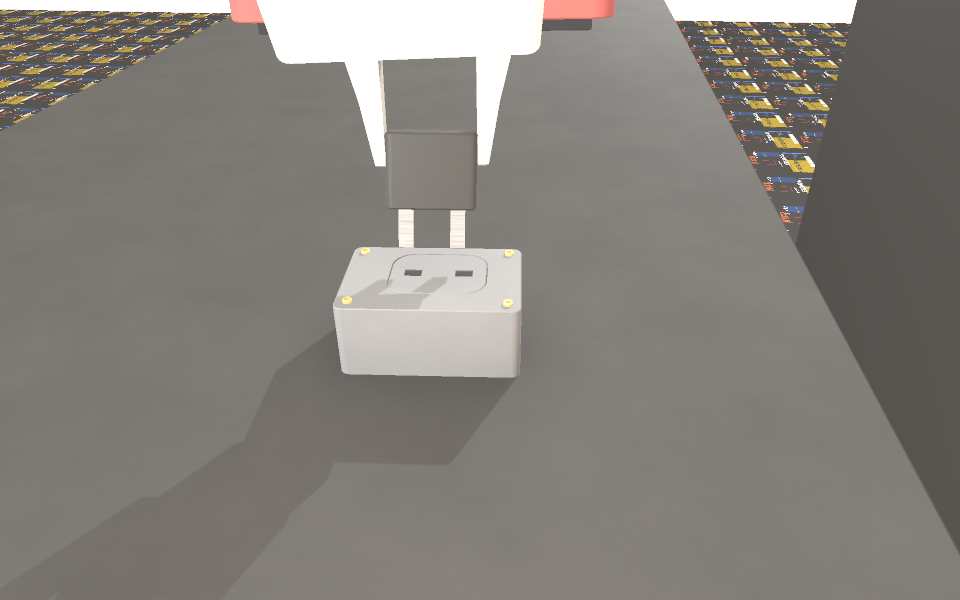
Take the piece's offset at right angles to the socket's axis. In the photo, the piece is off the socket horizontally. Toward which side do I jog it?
The right side
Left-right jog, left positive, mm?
-2.3 mm
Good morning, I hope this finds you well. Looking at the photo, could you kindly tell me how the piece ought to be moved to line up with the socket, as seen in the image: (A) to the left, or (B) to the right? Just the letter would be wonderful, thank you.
B
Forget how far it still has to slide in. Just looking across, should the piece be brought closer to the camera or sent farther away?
closer
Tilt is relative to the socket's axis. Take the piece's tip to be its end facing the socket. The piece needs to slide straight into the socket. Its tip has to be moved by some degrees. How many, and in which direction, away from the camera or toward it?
15 degrees, away from the camera.
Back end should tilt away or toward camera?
toward
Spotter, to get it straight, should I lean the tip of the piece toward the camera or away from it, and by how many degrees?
Away from the camera, 15°
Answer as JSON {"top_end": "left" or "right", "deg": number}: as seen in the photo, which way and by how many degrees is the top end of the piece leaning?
{"top_end": "right", "deg": 3}
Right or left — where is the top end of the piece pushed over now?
It is pushed over to the right.
